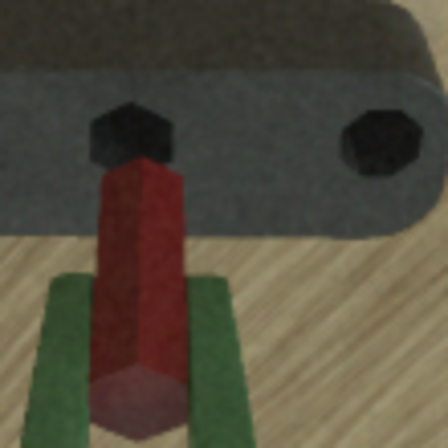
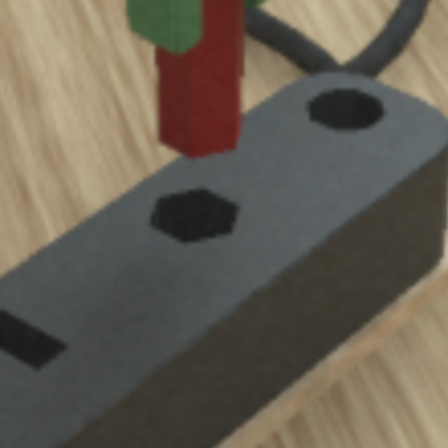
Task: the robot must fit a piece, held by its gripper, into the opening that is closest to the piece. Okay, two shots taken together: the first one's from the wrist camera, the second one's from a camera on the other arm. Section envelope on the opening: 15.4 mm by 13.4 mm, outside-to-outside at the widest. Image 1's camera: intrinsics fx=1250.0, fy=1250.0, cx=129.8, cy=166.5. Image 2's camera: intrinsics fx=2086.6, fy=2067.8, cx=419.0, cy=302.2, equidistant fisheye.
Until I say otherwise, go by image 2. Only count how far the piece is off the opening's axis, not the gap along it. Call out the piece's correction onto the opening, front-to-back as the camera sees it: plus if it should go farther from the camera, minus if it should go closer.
-1.7 mm
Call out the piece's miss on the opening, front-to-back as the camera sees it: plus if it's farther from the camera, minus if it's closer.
+1.7 mm
